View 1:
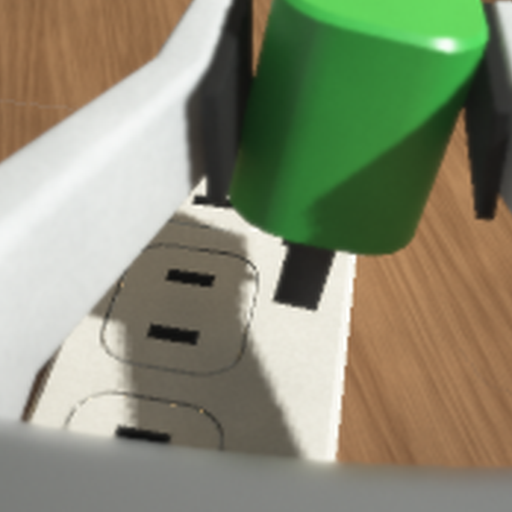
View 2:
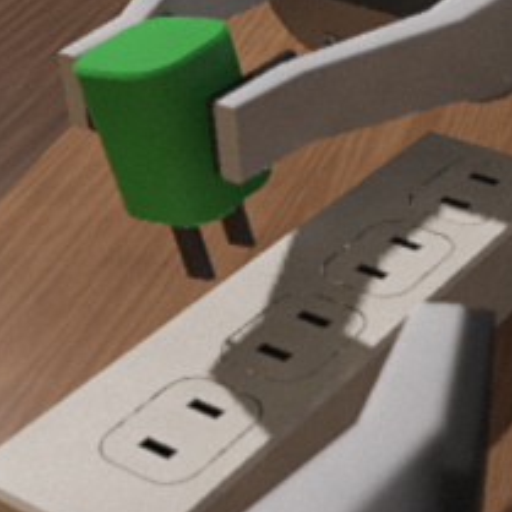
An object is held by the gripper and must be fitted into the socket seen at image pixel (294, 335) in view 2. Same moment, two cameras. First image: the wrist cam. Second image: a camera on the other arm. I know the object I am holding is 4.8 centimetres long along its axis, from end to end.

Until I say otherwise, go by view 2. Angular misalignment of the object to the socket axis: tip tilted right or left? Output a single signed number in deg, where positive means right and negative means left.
9
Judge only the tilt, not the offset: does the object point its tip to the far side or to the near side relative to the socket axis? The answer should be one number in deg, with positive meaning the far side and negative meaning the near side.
-4
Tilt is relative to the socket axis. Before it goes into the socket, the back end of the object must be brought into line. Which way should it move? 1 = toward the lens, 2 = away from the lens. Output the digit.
1
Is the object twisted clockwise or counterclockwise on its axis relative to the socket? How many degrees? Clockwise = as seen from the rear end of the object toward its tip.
2° counterclockwise
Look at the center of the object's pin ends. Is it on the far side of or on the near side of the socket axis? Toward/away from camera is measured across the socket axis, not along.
Far side
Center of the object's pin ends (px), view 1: [298, 275]
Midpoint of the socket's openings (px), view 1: [182, 305]
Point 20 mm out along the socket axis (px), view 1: [177, 210]
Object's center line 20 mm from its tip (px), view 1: [330, 169]
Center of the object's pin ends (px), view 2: [223, 262]
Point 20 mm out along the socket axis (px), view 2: [284, 252]
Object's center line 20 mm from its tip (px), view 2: [194, 176]
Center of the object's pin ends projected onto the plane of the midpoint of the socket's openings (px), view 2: [229, 306]
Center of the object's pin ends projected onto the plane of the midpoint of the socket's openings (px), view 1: [294, 325]
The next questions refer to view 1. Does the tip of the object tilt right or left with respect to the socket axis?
Left
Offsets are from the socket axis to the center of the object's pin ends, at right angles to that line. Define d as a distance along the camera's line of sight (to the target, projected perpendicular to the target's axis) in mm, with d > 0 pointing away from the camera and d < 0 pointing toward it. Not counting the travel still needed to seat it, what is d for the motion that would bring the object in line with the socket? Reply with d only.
3.8
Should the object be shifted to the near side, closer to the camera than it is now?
No
